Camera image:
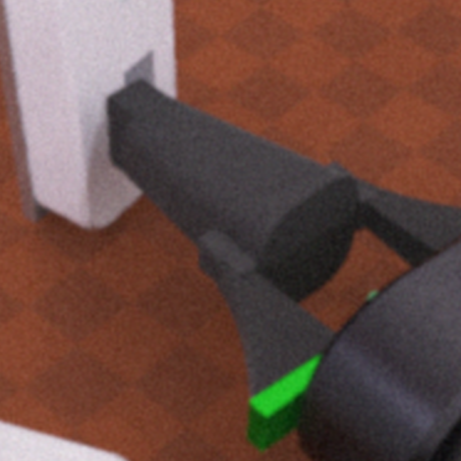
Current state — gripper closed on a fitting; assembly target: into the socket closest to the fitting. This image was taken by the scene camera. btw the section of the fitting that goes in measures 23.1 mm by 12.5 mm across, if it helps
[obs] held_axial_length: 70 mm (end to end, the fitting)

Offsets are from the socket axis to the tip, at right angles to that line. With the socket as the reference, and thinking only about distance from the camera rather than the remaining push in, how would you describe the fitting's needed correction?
Further from the camera
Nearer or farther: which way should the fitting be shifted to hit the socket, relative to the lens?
Farther
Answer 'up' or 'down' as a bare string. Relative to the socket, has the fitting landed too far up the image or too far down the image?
down
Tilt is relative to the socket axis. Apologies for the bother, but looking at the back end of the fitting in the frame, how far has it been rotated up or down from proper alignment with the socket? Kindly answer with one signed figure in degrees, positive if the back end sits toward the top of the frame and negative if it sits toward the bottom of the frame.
-6°
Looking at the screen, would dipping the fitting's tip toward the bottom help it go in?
Yes
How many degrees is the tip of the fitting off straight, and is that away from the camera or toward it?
8°, away from the camera
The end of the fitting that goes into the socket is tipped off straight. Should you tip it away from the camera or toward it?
toward
